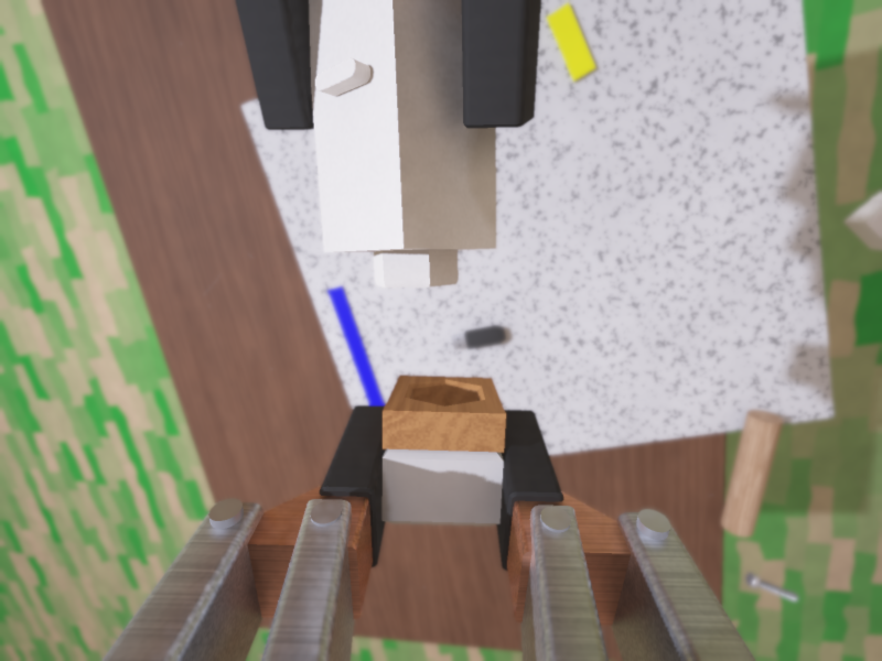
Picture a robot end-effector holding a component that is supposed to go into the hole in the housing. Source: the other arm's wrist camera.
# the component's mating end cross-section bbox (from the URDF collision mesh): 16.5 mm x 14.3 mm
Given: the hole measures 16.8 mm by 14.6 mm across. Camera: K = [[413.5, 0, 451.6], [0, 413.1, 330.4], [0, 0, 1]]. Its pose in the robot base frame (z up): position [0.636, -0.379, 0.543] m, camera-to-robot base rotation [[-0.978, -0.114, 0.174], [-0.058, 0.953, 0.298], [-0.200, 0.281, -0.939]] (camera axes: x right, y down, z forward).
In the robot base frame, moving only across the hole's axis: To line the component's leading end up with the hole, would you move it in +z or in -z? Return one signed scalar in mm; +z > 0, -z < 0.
-6

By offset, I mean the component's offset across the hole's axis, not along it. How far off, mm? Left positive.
6 mm

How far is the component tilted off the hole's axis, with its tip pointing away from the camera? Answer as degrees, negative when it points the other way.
1

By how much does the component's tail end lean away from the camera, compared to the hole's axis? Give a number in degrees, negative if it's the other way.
-1

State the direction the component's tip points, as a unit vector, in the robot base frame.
[-0.11, 0.99, 0.11]

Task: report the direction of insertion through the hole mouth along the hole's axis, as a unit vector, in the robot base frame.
[-0.05, 0.99, 0.14]

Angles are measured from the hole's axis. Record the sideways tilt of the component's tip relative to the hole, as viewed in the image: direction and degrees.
Right, 3°

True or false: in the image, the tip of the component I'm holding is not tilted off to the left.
True

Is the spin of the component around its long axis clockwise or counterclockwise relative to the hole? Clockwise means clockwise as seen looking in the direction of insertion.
Counterclockwise

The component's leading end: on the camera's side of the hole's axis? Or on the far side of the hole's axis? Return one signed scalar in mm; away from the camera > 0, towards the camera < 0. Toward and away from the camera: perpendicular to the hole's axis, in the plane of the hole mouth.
-5

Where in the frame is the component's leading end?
(416, 285)

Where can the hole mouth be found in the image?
(445, 391)

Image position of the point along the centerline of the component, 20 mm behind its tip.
(411, 176)

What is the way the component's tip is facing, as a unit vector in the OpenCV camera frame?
[0.03, 0.98, 0.17]

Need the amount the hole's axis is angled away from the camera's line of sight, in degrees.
73

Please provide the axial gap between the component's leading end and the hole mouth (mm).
23

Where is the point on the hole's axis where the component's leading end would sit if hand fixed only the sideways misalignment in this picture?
(448, 284)

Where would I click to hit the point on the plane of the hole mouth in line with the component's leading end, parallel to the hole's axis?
(414, 398)

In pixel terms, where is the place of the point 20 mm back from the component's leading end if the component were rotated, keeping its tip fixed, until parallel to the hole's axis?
(418, 176)
